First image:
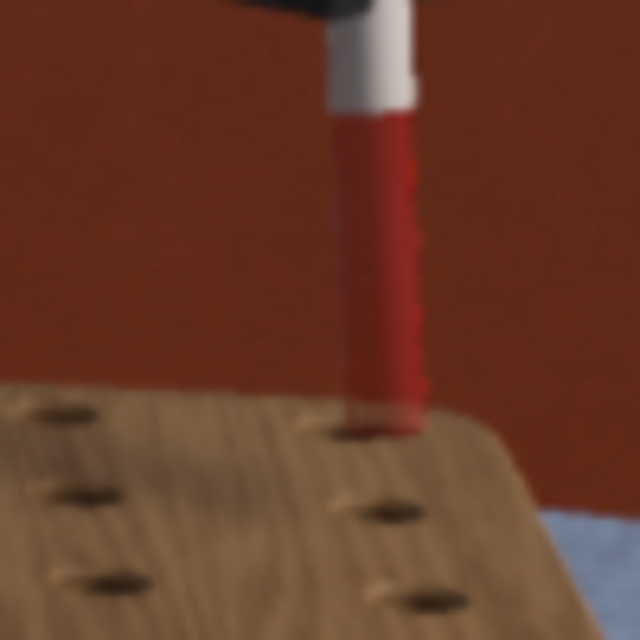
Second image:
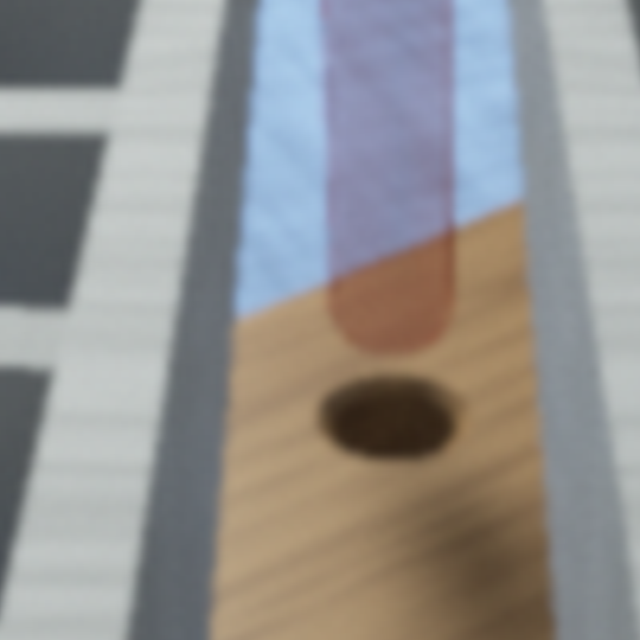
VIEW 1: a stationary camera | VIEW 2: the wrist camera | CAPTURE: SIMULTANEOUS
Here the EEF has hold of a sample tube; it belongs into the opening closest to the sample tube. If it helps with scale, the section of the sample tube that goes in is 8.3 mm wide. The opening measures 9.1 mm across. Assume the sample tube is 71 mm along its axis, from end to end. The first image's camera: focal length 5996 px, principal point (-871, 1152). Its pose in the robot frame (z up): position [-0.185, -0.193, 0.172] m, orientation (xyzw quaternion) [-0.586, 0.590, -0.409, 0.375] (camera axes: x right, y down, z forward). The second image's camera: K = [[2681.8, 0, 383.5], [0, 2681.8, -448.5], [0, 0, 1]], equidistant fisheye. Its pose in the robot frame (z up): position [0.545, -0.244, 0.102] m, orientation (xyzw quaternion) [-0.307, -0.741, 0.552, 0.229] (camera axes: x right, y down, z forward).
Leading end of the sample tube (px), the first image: (386, 433)
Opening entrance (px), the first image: (377, 509)
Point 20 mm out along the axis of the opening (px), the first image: (398, 328)
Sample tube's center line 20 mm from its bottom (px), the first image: (378, 247)
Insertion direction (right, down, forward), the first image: [-0.04, 0.92, 0.38]
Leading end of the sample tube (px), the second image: (391, 318)
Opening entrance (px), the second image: (393, 417)
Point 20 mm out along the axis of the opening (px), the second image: (393, 172)
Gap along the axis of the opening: 0.84 cm
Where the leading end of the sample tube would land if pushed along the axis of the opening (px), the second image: (391, 417)
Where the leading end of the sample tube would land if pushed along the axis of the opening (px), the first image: (377, 508)
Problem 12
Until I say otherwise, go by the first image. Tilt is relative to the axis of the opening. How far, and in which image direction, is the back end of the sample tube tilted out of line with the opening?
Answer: 9° to the left
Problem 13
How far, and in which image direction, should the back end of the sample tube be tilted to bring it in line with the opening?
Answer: 9° to the right
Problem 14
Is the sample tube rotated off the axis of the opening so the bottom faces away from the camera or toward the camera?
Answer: Toward
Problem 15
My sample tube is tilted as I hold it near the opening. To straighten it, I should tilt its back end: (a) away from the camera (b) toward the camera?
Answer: b
